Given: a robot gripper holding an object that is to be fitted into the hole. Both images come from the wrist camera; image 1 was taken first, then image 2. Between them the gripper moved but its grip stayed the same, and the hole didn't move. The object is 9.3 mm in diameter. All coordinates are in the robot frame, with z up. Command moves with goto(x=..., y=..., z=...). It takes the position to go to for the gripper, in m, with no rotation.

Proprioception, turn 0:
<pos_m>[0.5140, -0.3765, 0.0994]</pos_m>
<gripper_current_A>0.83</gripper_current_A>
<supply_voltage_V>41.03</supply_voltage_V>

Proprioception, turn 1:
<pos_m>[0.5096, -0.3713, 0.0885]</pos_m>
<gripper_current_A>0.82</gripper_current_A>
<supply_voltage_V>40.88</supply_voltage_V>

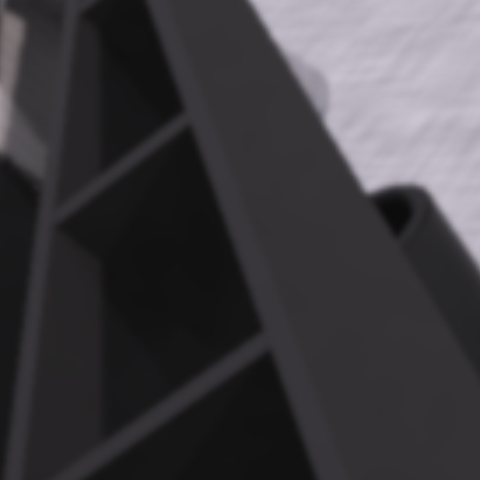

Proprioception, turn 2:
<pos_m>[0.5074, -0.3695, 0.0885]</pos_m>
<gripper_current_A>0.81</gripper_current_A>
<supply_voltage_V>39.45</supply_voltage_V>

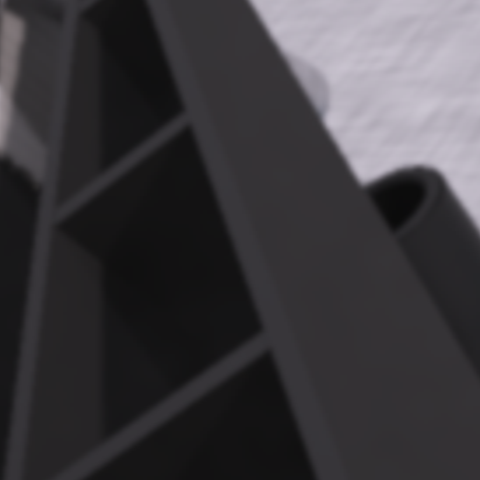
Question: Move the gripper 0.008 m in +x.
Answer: goto(x=0.5154, y=-0.3695, z=0.0885)
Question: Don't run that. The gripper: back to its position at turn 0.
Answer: goto(x=0.5140, y=-0.3765, z=0.0994)
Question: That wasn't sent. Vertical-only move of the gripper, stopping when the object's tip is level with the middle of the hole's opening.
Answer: goto(x=0.5074, y=-0.3695, z=0.0769)
